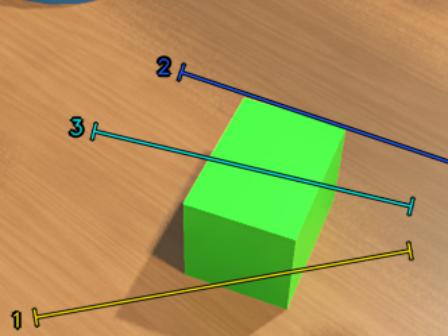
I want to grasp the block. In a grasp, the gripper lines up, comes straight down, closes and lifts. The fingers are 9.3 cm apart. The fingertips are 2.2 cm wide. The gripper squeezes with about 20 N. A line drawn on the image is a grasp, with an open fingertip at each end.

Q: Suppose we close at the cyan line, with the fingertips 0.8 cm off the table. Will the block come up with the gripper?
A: Yes
